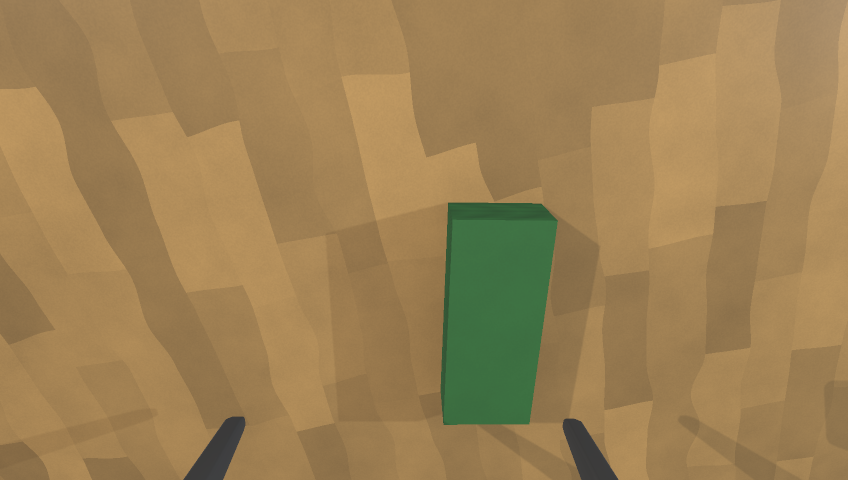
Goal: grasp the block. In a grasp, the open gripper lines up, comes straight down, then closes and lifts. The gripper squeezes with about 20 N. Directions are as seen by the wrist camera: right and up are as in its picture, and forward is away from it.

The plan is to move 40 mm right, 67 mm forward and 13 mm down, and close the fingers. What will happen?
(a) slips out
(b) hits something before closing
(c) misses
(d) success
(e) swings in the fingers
d

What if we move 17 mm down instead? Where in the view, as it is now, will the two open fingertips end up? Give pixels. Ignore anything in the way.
(244, 476) and (562, 476)

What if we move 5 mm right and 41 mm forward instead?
(299, 378) and (543, 381)
